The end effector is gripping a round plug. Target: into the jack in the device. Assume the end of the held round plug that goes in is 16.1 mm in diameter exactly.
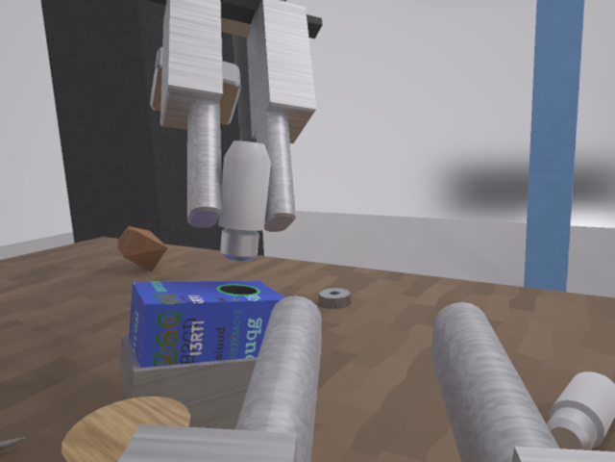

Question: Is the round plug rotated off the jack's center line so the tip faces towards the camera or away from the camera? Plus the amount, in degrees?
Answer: 0°
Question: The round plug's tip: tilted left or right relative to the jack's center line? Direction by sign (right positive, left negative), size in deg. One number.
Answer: 0
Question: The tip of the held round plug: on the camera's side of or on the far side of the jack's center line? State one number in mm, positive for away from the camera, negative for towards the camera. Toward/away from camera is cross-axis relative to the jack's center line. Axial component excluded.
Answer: 1.6
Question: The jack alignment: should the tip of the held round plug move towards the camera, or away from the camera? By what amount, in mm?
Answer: 1.6 mm towards
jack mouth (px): [238, 289]
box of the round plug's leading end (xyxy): [225, 255, 251, 261]
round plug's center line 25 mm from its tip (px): [243, 201]
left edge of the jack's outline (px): [219, 288]
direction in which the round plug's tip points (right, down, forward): [-0.11, 0.99, 0.11]
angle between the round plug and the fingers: 30°
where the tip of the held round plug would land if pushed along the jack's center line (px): [235, 288]
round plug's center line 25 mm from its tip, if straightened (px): [243, 201]
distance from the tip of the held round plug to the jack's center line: 2.1 mm
